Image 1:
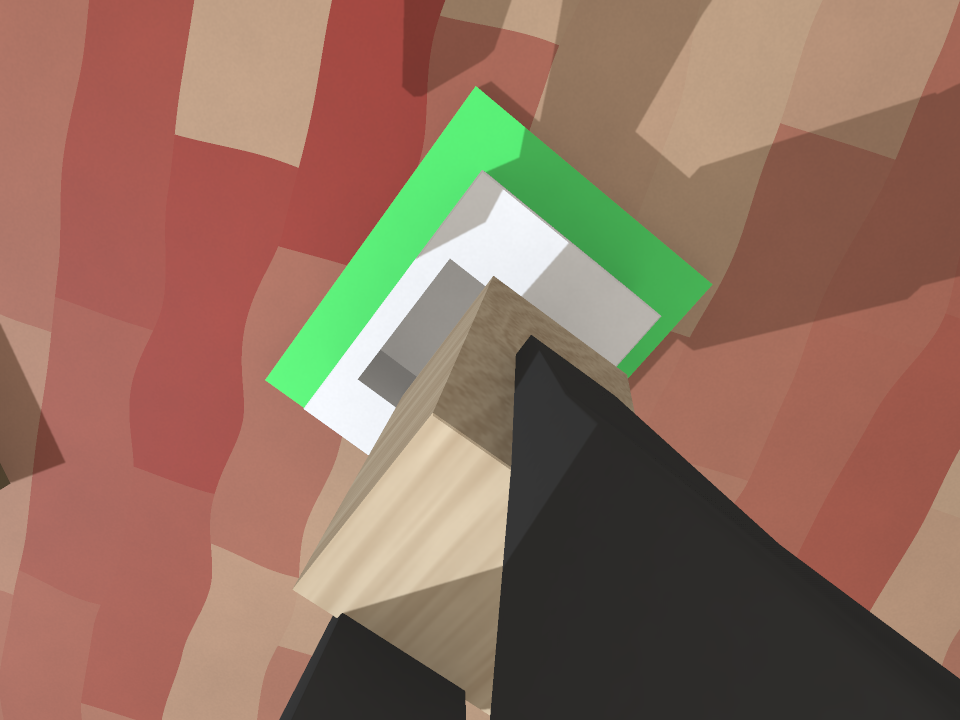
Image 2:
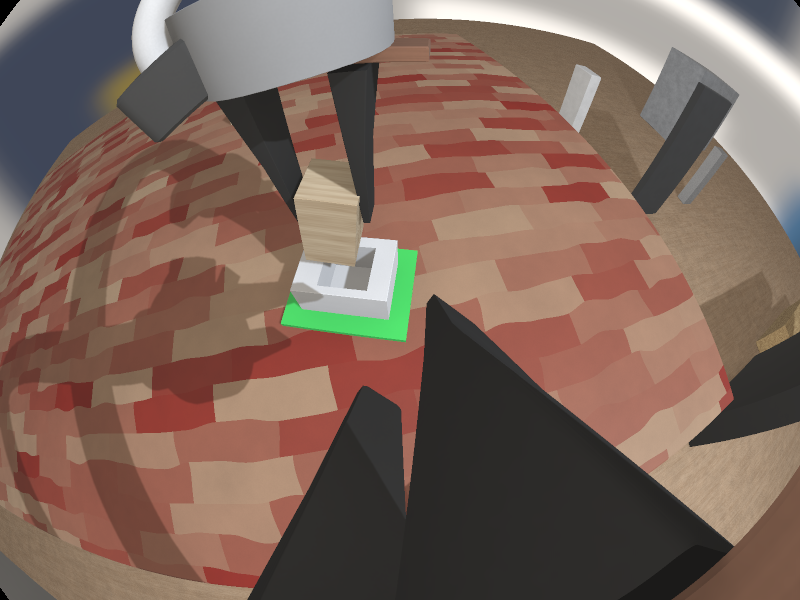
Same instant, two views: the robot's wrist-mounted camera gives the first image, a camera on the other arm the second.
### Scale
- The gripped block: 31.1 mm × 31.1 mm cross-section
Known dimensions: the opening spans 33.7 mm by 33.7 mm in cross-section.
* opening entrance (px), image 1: (464, 367)
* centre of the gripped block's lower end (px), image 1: (511, 385)
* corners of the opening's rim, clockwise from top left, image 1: (449, 258), (574, 355), (477, 467), (357, 379)
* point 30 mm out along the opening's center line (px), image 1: (454, 416)
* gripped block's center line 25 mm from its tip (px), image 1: (497, 450)
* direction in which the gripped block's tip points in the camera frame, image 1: [0.14, -0.38, 0.91]
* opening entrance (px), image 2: (346, 266)
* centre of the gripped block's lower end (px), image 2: (335, 243)
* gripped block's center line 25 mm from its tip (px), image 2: (334, 217)
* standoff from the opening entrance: 15.2 mm
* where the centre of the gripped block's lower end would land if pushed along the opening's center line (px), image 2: (339, 256)
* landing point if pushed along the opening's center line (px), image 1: (510, 363)
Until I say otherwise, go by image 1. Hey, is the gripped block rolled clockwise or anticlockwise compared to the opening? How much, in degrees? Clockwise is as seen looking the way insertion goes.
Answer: anticlockwise, 1.9°
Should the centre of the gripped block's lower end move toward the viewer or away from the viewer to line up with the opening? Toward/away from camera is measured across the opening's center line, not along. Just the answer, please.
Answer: away
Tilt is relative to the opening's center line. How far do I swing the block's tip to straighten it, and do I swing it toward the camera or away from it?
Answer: 7.1°, away from the camera
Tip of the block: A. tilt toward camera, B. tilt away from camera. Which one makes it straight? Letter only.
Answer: B
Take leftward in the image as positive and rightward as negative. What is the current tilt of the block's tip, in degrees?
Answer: -5.2°
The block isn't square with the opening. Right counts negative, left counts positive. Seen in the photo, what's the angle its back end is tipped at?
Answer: 5.2°
